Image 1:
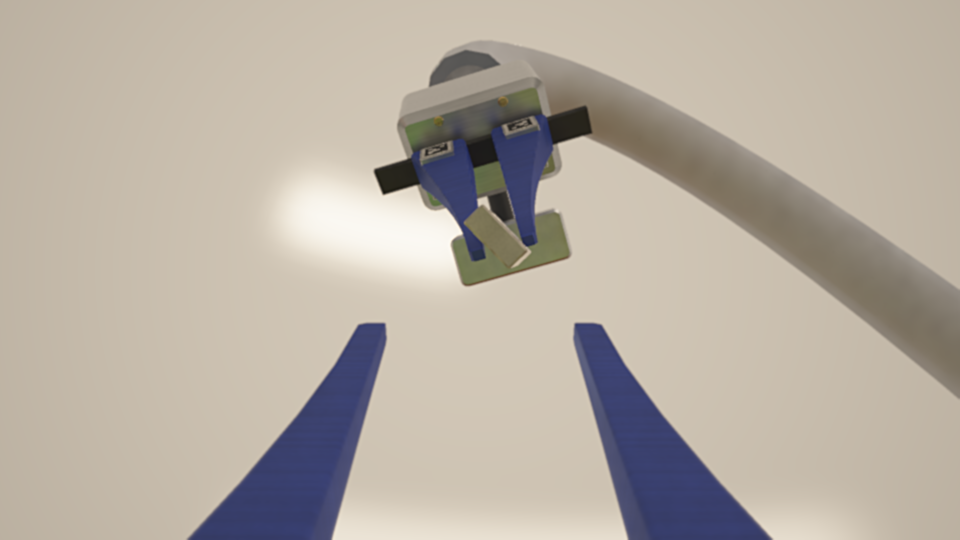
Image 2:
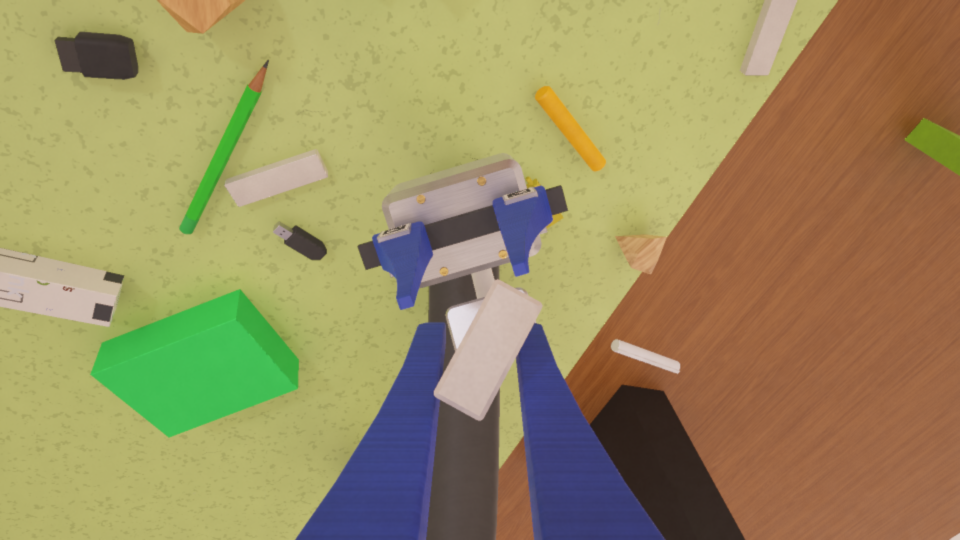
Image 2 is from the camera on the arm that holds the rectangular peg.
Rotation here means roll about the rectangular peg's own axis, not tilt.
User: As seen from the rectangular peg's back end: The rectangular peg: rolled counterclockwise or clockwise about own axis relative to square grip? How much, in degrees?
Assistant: Clockwise, 29°
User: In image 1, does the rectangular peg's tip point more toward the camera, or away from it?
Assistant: Toward
